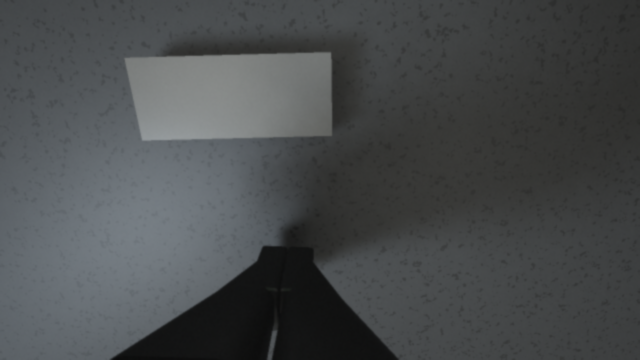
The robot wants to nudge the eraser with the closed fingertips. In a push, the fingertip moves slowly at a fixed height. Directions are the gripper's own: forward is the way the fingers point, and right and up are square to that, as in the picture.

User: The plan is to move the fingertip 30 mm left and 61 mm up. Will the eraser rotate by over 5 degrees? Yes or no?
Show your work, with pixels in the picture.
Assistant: The push goes from (287, 264) to (195, 97).
In the picture, it goes mostly up.
The center of mass is at (238, 98).
The push's line passes left of the center of mass.
Pushing up, left of the center of mass, turns it clockwise.
Answer: Yes
